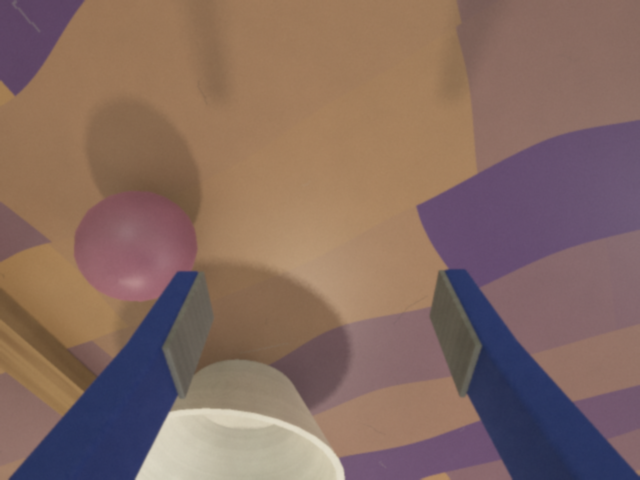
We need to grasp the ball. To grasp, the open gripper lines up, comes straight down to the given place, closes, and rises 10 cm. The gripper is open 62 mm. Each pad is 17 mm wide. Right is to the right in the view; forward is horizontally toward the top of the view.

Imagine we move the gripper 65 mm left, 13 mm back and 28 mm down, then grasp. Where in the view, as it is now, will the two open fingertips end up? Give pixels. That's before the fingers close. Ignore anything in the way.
(54, 272) and (225, 271)

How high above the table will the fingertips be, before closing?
22 mm

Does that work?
Yes.
